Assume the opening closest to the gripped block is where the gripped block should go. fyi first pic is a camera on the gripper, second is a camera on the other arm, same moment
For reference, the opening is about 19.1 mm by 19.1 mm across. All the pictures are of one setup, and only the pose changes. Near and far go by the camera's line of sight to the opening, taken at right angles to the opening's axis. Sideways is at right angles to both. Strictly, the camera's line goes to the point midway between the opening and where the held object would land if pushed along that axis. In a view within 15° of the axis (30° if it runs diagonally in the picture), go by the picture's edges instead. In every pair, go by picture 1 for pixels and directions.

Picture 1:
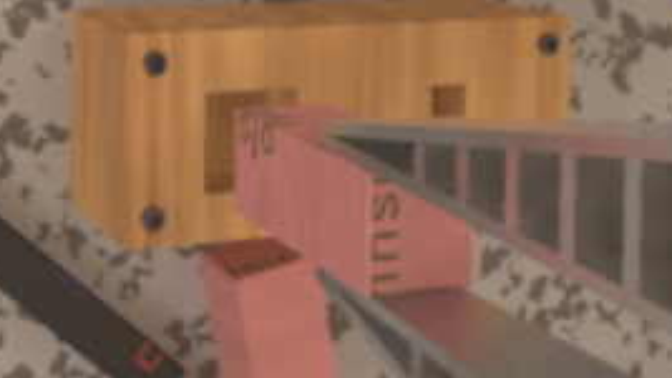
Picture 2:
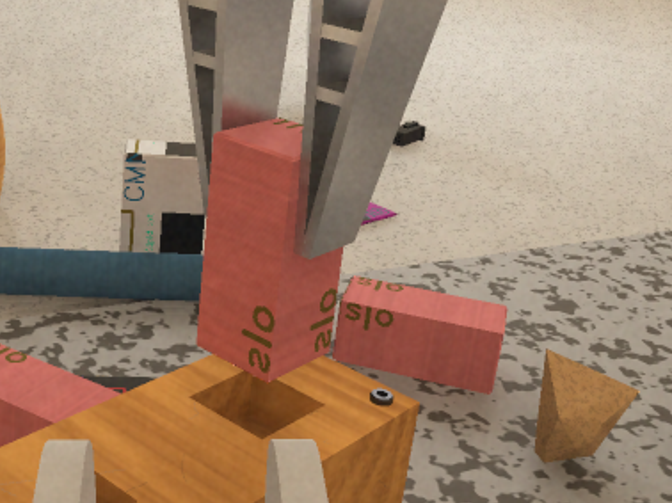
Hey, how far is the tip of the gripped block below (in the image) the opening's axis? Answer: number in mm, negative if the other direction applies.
0.0
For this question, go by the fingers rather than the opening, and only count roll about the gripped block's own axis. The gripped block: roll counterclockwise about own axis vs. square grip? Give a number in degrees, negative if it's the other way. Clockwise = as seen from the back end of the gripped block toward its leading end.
0
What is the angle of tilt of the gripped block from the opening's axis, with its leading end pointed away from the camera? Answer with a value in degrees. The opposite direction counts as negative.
0
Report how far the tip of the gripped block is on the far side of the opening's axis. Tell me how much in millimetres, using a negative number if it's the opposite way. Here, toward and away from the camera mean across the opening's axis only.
0.0
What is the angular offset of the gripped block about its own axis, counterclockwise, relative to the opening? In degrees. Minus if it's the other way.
0
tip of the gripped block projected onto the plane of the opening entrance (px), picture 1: (250, 140)
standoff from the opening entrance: 11.1 mm

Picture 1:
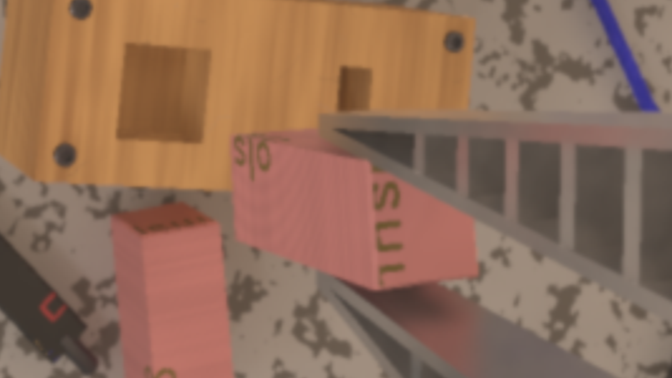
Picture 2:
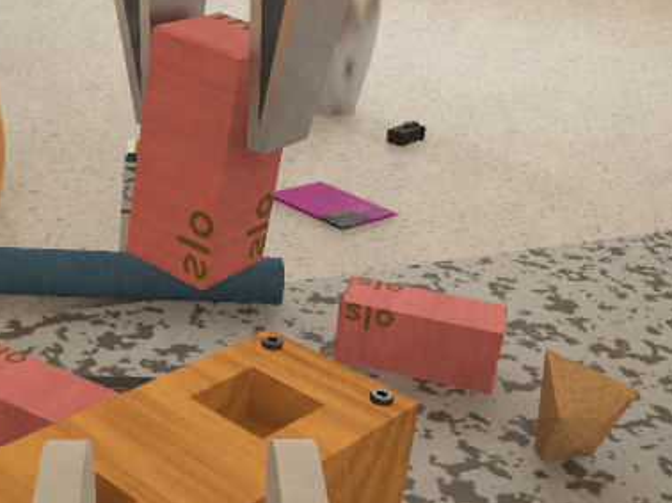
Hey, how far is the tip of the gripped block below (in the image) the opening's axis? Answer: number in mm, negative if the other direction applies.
+6.9
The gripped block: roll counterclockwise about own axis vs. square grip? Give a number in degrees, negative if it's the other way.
0
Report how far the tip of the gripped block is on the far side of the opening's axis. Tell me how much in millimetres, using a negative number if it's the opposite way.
+12.8
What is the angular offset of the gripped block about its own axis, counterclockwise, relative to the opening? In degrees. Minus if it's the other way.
+7
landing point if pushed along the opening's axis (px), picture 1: (204, 148)
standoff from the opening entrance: 29.6 mm
